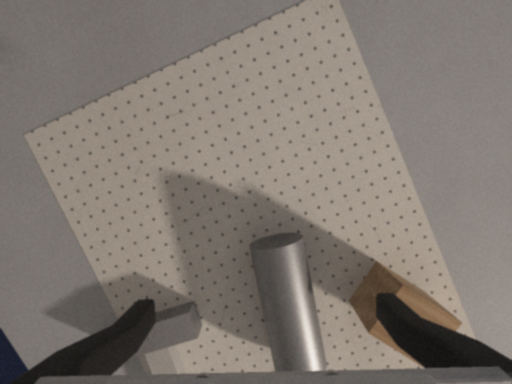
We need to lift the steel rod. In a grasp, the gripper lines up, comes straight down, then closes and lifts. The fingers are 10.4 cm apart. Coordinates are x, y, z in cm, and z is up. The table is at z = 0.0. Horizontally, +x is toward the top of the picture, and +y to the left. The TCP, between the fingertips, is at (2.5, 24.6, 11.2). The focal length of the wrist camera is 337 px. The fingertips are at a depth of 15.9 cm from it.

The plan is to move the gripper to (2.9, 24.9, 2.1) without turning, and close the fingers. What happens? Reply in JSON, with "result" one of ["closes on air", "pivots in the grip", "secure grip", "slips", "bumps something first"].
{"result": "slips"}
